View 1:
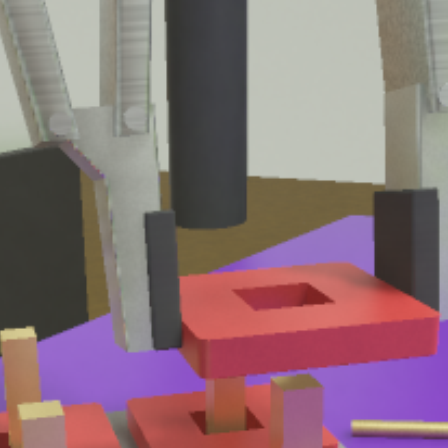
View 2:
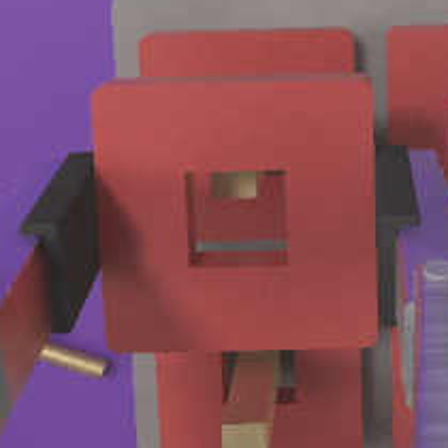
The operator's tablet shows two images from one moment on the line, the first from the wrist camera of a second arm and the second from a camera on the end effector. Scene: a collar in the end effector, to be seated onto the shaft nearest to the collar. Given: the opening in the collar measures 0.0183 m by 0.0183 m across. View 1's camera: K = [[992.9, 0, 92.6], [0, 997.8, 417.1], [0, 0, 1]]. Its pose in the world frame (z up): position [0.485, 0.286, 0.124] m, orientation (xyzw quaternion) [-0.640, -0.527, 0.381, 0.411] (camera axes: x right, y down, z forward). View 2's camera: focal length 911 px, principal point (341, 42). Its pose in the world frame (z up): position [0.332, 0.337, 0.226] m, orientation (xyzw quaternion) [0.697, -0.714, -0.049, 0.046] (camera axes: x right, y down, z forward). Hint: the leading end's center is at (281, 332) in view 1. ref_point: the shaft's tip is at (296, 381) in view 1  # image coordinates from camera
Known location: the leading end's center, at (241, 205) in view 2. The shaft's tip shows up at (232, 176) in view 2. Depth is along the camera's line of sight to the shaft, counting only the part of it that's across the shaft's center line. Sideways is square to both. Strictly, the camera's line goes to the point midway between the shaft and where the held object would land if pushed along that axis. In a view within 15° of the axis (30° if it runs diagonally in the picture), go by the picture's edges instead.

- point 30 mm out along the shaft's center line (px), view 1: (300, 251)
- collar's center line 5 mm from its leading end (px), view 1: (281, 310)
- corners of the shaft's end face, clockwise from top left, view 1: (270, 377), (309, 373), (324, 386), (283, 391)
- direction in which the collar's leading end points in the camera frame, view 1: [0.05, 0.93, 0.37]
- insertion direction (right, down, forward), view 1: [0.05, 0.93, 0.37]
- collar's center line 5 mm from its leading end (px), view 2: (238, 213)
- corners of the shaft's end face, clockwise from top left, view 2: (208, 154), (254, 153), (256, 197), (211, 198)
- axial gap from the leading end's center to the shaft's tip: 11.4 mm
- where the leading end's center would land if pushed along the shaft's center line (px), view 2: (247, 188)
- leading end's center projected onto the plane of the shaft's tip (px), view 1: (280, 379)
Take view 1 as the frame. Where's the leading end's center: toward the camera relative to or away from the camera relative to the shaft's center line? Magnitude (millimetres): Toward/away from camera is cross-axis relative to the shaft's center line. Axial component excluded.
away, 1.5 mm
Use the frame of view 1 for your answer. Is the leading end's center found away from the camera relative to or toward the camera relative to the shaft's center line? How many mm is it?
away, 1.5 mm
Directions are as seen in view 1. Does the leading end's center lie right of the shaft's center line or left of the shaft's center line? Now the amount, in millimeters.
left, 3.7 mm
